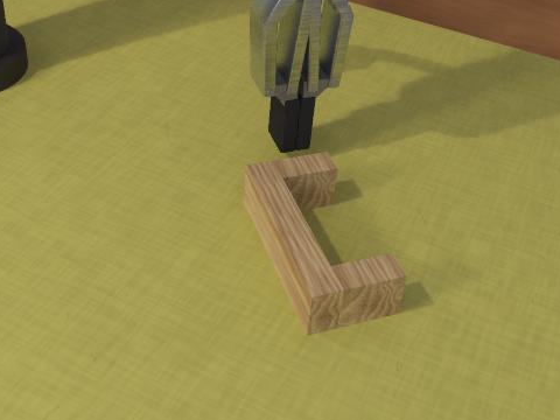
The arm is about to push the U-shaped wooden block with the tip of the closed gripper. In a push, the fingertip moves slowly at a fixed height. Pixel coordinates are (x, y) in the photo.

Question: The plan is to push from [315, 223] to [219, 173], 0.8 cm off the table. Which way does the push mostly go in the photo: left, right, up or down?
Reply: left

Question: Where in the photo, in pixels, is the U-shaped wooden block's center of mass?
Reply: [305, 238]

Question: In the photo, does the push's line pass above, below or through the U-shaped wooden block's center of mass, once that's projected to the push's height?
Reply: Above it

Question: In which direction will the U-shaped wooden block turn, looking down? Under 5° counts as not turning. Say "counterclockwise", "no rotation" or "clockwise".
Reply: counterclockwise
